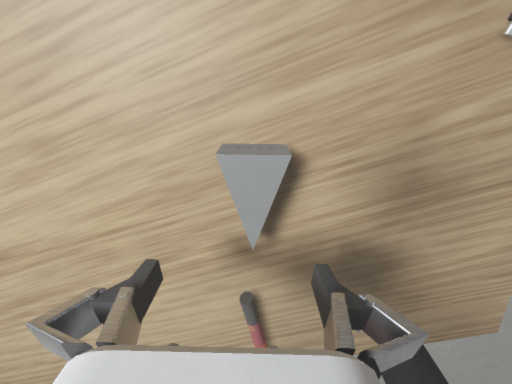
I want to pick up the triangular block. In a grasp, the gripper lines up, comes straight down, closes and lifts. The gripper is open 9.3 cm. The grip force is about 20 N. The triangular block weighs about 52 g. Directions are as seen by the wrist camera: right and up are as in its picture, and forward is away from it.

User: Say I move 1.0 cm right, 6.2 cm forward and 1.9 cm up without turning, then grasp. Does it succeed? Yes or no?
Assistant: Yes

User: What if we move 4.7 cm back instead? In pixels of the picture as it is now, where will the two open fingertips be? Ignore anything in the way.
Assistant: (102, 318) and (347, 324)

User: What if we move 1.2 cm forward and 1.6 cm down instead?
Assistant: (169, 286) and (307, 290)
